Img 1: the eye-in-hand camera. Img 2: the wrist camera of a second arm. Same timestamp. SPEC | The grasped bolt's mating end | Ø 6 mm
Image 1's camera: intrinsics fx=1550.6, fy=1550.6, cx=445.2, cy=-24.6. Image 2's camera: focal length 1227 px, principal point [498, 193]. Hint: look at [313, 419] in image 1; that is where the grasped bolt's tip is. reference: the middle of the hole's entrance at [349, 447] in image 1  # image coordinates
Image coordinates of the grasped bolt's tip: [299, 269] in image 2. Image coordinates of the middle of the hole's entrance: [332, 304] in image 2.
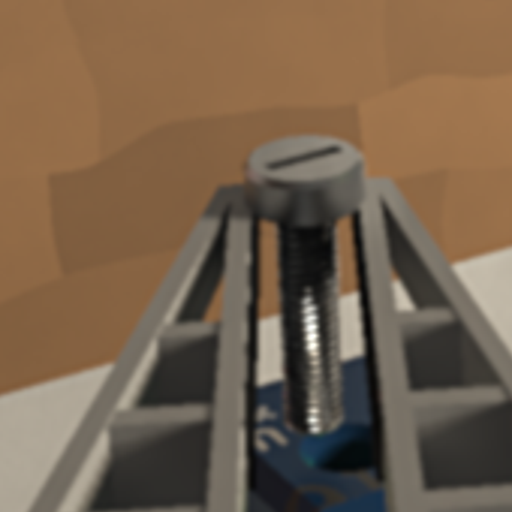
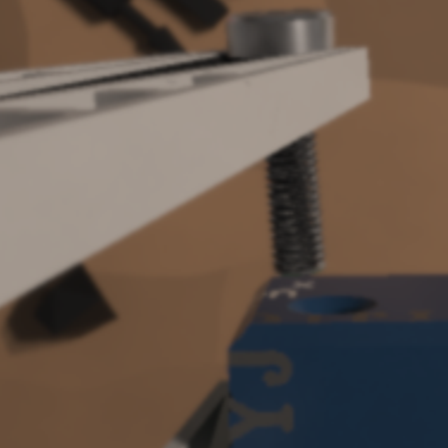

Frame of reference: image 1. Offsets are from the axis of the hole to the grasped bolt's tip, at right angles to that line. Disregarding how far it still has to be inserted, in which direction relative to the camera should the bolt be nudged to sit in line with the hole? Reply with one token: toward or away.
away
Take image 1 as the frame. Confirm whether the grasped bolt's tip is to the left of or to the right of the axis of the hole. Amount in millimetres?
3 mm left
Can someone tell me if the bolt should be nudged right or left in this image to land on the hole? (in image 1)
It should be nudged right.
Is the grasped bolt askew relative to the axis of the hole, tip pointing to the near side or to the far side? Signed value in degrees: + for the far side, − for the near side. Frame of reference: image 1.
+5.8
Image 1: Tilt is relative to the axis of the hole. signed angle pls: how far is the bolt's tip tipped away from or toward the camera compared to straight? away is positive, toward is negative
+5.8°
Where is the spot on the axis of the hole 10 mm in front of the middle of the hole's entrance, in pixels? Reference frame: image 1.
[346, 354]
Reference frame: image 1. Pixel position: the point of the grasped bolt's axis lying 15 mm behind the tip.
[308, 283]
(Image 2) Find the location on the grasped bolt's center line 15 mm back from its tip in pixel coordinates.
[288, 135]
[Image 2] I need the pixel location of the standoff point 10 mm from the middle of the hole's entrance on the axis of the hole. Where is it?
[332, 215]
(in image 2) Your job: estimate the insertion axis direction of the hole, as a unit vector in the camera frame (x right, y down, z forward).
[-0.01, 0.99, 0.12]
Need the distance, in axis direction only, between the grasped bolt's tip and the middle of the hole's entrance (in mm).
4
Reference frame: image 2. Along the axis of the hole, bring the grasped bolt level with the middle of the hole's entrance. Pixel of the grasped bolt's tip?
[299, 304]
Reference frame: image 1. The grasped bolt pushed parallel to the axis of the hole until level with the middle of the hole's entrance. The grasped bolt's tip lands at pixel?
[314, 455]
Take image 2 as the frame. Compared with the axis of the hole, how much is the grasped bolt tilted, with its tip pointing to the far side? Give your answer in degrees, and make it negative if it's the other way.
+4.7
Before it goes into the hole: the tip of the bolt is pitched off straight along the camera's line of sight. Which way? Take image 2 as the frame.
Away from the lens
